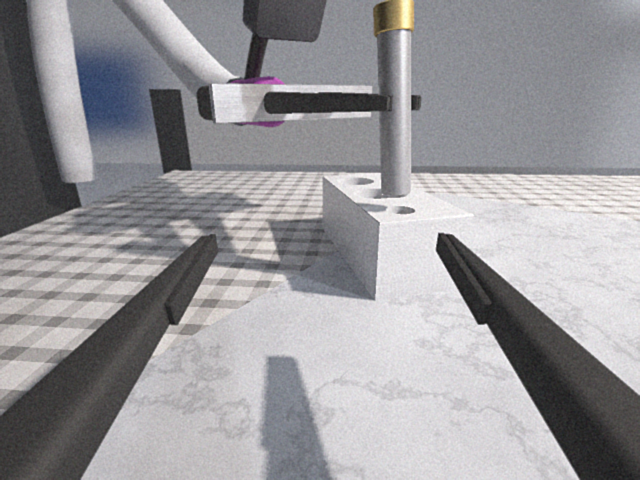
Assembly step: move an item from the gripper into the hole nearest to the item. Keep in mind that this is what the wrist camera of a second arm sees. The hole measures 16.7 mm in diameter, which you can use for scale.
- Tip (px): (395, 195)
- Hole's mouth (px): (400, 209)
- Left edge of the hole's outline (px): (385, 209)
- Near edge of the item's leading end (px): (395, 198)
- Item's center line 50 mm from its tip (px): (394, 100)
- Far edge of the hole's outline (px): (400, 205)
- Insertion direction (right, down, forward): [0.01, 0.93, 0.37]
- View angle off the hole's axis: 73 degrees
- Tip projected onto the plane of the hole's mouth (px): (394, 209)
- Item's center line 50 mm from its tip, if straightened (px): (402, 100)
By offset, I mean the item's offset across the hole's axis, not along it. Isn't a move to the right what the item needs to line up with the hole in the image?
Yes
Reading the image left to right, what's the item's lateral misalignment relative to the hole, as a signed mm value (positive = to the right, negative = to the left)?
-3.2 mm
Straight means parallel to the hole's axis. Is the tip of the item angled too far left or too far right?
Too far right
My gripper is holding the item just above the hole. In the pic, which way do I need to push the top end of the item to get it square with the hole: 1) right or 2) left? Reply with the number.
1
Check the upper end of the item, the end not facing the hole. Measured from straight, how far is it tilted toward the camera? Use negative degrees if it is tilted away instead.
-3°
